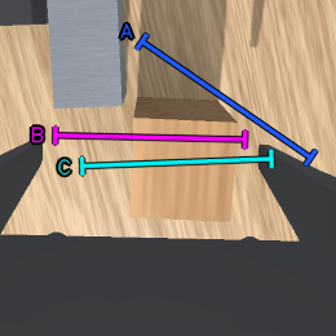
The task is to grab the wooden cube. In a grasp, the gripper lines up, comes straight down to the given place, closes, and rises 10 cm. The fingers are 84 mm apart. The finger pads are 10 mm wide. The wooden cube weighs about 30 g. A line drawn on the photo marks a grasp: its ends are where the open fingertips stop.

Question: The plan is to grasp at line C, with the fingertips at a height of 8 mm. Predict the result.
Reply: It's held firmly, and lifts cleanly.
